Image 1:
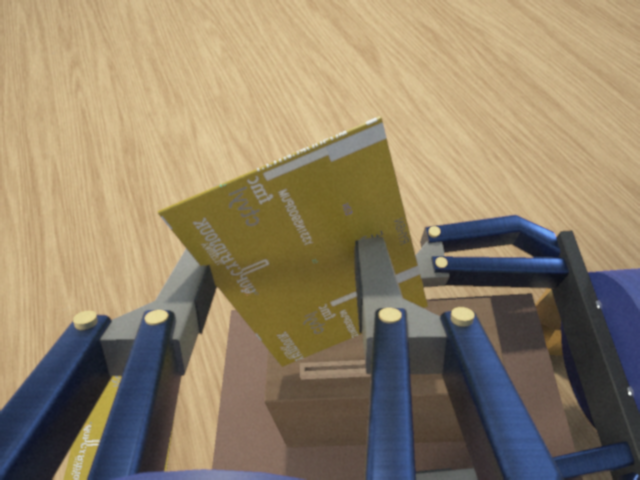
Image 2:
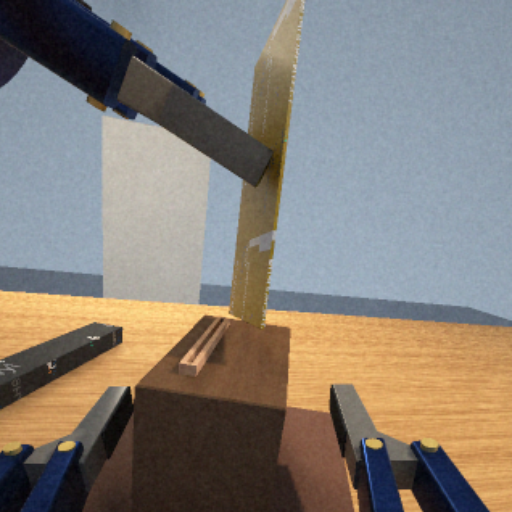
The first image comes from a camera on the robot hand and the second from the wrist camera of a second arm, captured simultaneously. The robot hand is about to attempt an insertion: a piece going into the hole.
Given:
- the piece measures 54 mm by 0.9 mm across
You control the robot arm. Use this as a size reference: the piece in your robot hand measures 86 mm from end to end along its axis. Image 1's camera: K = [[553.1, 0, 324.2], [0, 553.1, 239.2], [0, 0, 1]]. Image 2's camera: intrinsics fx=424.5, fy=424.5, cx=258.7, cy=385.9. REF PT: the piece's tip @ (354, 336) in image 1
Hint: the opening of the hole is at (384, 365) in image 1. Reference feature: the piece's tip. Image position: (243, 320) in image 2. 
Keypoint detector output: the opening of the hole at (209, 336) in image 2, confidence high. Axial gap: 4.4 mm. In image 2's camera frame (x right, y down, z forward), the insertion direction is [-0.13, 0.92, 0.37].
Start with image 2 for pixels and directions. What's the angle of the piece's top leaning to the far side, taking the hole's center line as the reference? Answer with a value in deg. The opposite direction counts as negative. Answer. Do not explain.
+9
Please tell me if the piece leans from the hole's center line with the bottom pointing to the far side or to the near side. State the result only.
Near side
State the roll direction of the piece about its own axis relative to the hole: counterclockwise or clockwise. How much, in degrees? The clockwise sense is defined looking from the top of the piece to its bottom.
Counterclockwise, 17°
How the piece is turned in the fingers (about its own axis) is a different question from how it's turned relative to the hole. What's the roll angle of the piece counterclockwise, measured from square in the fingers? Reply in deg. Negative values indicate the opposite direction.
+17
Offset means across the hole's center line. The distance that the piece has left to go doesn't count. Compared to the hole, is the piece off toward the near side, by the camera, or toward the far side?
Toward the far side, 8.3 mm.
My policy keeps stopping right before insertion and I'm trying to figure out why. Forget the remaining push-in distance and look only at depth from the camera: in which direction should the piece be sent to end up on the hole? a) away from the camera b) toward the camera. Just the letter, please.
b
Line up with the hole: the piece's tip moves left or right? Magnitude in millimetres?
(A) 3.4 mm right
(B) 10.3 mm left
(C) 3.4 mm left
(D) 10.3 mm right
B
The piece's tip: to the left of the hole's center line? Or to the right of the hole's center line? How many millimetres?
Right, 10.3 mm
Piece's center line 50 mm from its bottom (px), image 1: (313, 254)
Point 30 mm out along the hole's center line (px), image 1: (382, 320)
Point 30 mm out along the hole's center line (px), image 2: (218, 236)
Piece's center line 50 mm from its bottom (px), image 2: (261, 157)
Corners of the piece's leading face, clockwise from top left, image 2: (229, 314), (231, 314), (262, 329), (259, 328)
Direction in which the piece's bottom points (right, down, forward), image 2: [-0.12, 0.97, 0.22]
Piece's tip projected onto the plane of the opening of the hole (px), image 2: (241, 333)
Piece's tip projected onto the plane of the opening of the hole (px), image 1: (355, 342)
